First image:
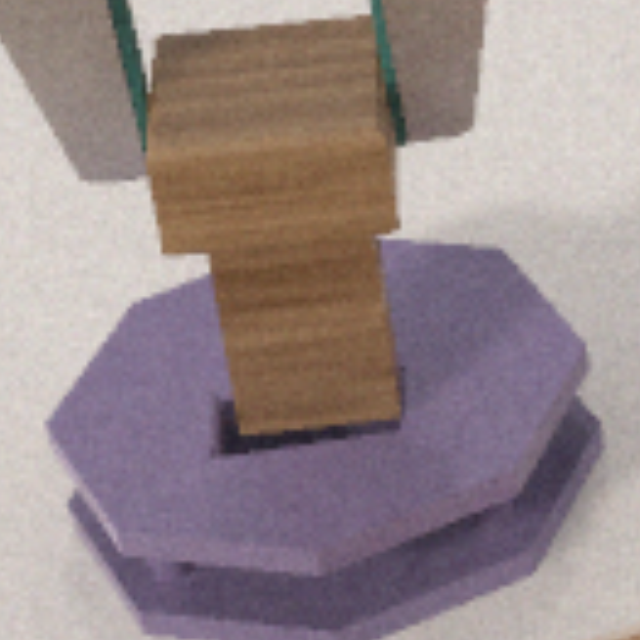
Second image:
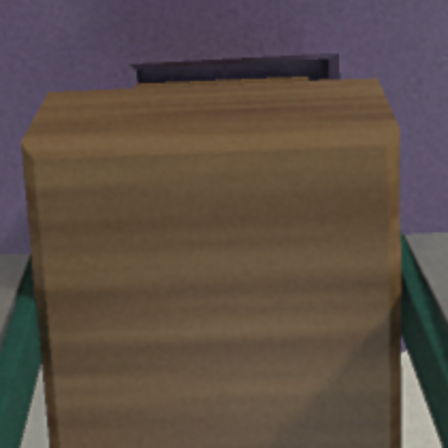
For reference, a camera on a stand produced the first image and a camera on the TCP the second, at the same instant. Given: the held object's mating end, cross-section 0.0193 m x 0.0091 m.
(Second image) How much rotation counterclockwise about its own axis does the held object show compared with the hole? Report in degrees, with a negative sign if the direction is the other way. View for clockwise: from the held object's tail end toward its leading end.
0.0
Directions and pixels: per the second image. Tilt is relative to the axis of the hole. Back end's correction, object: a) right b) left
a
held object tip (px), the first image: (321, 404)
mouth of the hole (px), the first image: (309, 411)
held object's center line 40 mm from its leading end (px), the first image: (275, 134)
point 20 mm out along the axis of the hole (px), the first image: (278, 280)
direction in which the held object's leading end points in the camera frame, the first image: [0.00, 0.83, 0.56]
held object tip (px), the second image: (223, 119)
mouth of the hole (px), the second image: (236, 115)
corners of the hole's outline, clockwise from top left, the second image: (135, 70), (332, 60), (334, 159), (142, 170)
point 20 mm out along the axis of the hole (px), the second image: (246, 175)
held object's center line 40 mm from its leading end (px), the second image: (218, 269)
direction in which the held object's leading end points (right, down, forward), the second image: [0.02, -0.25, 0.97]
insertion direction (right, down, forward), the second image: [-0.02, -0.24, 0.97]
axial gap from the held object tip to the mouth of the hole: 0.6 mm
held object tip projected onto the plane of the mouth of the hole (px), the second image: (222, 117)
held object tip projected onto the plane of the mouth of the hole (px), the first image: (322, 408)
